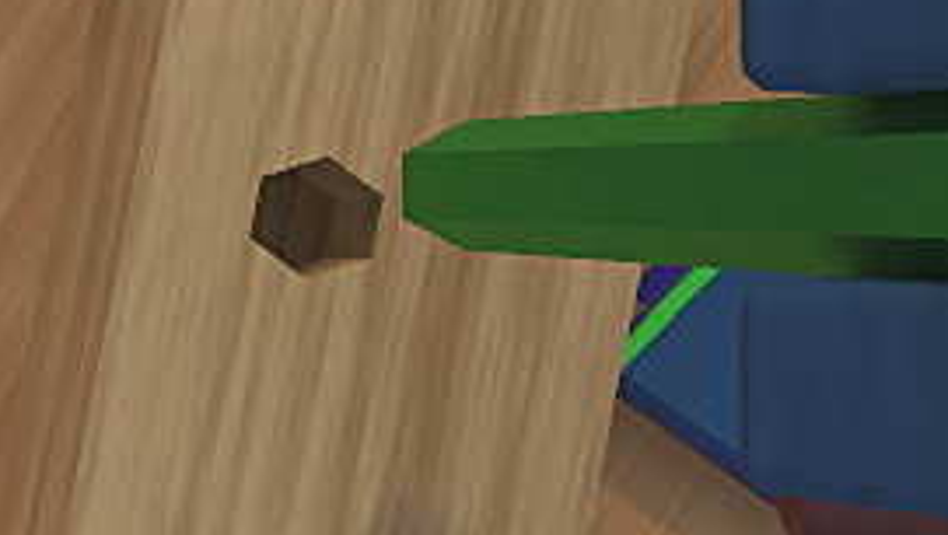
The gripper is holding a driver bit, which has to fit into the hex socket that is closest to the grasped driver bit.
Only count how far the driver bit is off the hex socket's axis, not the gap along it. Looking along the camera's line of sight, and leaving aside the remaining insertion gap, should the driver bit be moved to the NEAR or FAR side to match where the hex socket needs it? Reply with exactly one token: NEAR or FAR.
NEAR
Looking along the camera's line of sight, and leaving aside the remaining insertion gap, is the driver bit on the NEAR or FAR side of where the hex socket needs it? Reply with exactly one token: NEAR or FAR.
FAR
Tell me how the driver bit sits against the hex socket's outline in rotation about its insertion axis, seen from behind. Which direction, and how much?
Counterclockwise, 11 degrees
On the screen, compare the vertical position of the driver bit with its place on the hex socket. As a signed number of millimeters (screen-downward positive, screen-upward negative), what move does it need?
+1 mm
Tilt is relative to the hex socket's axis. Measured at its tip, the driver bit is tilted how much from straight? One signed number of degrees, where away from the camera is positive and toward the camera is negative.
-6°
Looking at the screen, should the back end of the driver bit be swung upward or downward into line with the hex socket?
upward
